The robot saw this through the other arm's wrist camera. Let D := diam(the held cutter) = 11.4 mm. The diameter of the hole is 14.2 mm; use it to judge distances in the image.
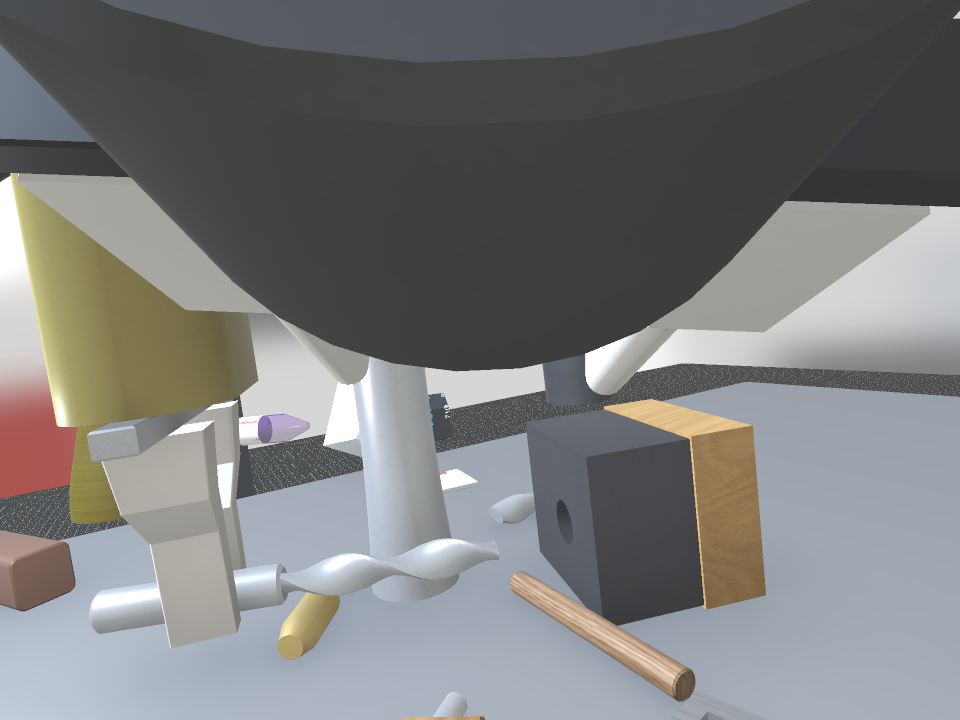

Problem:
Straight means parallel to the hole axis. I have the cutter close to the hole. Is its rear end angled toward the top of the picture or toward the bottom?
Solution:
Top

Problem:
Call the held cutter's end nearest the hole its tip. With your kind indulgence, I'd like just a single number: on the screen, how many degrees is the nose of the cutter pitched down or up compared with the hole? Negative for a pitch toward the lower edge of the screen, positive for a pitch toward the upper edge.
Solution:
-2°

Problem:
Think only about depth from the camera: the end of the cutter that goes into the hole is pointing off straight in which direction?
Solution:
Toward the camera

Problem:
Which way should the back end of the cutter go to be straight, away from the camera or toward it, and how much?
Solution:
Toward the camera, 4 degrees.

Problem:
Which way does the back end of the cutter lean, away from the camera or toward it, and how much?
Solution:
Away from the camera, 4 degrees.

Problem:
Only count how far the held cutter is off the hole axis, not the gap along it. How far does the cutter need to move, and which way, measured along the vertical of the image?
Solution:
4 mm toward the top

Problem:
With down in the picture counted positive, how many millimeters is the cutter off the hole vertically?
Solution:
4 mm
